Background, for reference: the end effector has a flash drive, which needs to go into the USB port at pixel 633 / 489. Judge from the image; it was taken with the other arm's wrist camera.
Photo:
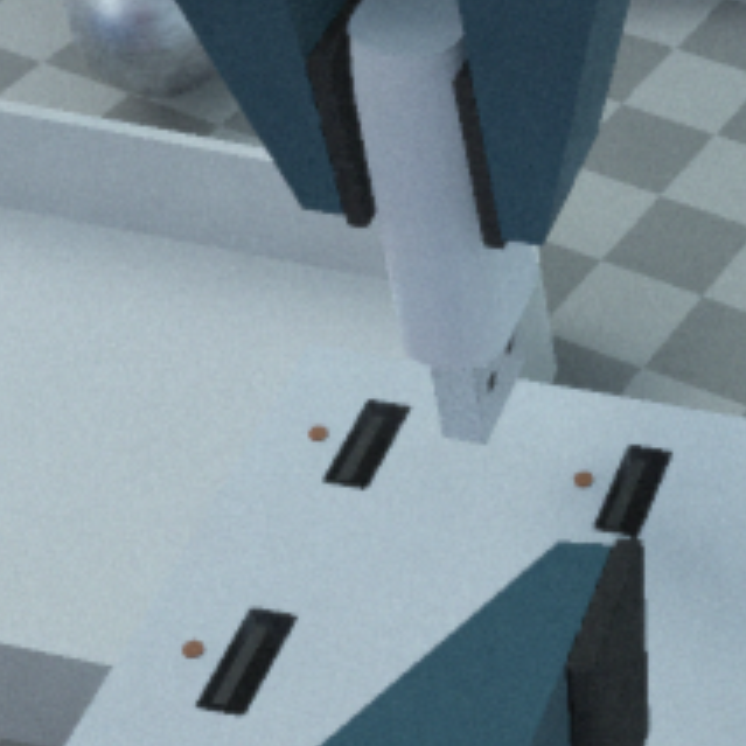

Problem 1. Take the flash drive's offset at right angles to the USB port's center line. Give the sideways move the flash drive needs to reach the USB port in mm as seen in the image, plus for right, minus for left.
+13.0 mm
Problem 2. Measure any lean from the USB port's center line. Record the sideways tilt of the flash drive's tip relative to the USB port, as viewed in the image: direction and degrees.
Left, 2°
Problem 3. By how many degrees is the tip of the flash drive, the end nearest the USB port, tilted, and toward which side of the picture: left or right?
2° to the left
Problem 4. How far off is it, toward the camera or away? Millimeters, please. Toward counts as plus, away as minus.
-6.2 mm
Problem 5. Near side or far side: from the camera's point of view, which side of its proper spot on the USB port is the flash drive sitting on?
Far side
